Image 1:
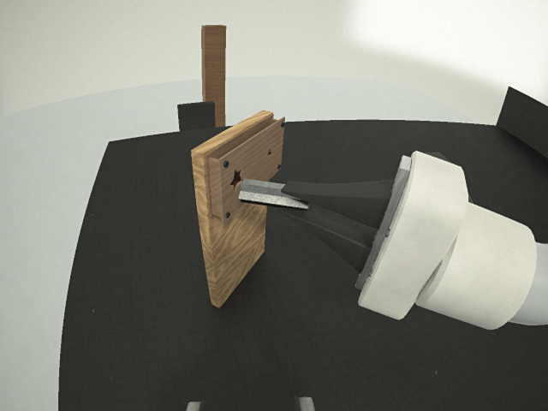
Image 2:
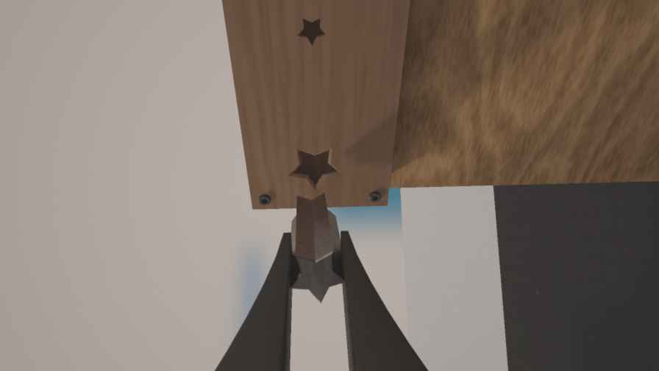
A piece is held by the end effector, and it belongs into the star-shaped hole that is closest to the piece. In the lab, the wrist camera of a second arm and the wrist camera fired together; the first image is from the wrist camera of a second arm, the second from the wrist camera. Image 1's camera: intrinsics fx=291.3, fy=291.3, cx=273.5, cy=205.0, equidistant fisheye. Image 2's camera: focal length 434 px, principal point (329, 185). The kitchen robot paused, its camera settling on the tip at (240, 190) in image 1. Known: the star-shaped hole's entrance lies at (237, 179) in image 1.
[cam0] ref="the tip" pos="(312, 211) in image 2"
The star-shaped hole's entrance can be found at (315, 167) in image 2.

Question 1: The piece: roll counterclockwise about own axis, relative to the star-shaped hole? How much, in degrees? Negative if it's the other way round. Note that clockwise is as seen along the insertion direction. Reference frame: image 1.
5
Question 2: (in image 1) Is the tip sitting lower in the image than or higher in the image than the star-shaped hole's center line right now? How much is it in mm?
lower, 6.6 mm
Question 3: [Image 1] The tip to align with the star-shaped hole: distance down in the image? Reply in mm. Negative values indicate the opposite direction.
-6.6
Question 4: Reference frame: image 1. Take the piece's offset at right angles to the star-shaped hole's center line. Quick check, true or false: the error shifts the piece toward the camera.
True
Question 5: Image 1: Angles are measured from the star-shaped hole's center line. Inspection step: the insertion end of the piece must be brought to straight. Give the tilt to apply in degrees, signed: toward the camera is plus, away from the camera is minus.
-17°
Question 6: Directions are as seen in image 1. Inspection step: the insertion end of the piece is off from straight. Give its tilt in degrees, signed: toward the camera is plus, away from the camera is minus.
17°
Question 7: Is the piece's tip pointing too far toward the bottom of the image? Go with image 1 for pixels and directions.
Yes
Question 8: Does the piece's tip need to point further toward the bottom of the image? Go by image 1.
No
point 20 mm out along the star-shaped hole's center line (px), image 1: (260, 187)
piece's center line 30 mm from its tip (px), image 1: (283, 196)
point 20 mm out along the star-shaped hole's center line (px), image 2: (316, 202)
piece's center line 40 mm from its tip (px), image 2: (316, 263)
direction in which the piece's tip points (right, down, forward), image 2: [-0.06, -0.32, 0.95]
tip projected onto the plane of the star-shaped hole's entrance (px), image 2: (312, 193)
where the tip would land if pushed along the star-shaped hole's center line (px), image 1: (227, 185)
